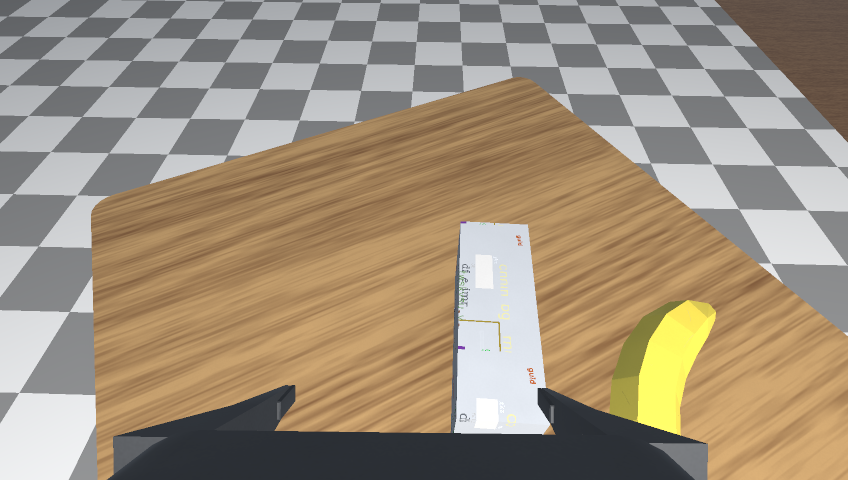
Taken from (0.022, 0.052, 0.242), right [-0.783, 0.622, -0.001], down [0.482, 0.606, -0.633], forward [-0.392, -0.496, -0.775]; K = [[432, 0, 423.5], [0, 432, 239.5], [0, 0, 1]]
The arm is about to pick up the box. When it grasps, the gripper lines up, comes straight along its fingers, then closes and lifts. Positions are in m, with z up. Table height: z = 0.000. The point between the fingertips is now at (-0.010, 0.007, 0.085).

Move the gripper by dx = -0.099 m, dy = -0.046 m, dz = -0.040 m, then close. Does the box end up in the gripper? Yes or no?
Yes
